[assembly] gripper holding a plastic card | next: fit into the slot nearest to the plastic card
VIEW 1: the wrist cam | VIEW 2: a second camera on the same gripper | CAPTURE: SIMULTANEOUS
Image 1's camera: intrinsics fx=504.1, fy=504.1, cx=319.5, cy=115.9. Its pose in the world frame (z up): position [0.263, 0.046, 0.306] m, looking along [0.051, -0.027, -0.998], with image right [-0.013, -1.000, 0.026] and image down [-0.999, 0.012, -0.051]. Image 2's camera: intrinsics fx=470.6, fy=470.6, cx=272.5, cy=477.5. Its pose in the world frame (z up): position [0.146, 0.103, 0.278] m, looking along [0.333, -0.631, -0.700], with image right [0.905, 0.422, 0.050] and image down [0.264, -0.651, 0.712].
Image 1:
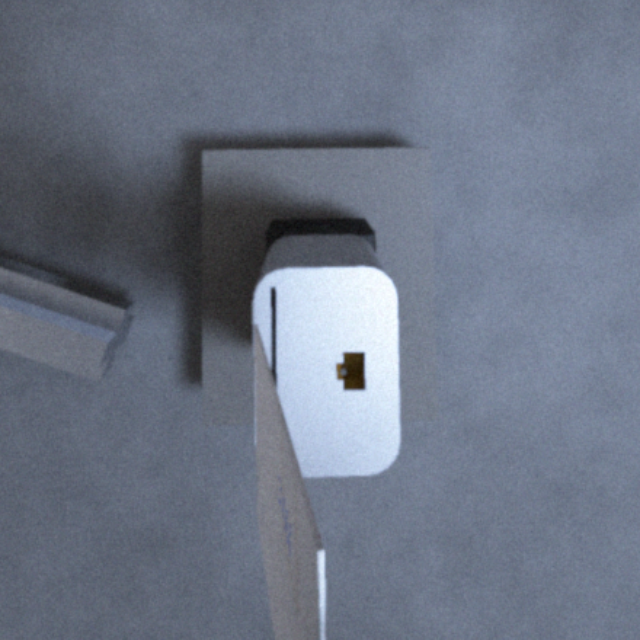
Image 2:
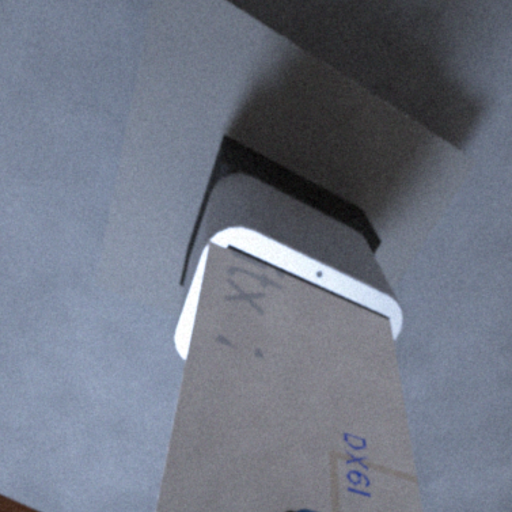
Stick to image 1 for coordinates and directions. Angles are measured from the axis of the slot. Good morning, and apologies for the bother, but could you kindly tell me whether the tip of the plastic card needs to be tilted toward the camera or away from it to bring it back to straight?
Toward
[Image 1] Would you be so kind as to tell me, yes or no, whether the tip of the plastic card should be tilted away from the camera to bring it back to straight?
No
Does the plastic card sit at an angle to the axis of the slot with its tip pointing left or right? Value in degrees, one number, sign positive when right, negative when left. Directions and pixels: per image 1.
-11
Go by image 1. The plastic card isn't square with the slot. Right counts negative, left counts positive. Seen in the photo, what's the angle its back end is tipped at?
-11°
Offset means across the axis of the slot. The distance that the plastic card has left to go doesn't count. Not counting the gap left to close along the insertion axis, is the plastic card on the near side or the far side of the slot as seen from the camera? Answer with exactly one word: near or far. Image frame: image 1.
far
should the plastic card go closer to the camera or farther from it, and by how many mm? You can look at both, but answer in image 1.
closer to the camera, 7.0 mm
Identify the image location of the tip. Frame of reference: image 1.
(257, 417)
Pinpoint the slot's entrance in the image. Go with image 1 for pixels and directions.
(274, 373)
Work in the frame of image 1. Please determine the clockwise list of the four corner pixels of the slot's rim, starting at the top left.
(270, 289), (275, 288), (277, 458), (272, 459)
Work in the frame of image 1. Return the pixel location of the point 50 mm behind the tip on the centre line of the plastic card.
(282, 551)
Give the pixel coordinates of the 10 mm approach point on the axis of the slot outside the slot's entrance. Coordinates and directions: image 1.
(271, 388)
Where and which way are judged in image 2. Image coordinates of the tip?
(305, 284)
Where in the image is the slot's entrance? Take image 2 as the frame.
(313, 285)
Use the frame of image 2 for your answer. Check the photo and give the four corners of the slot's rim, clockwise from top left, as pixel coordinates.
(230, 244), (389, 316), (385, 321), (228, 249)
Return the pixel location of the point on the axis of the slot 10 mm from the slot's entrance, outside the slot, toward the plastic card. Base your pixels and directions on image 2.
(317, 300)
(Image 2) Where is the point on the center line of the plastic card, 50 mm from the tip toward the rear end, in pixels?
(307, 428)
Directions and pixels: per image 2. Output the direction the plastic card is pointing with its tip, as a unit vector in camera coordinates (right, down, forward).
[0.03, -0.83, 0.56]
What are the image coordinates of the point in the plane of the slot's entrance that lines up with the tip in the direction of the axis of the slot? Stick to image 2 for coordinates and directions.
(300, 263)
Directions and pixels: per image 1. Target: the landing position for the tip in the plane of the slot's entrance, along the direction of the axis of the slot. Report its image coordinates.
(261, 393)
